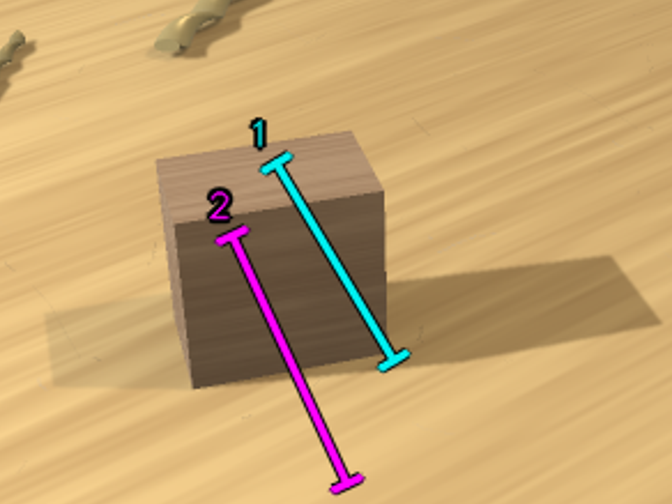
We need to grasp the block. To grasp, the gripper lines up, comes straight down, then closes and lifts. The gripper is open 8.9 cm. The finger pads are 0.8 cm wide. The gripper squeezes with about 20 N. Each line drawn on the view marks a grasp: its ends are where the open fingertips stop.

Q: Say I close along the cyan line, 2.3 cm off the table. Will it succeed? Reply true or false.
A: true
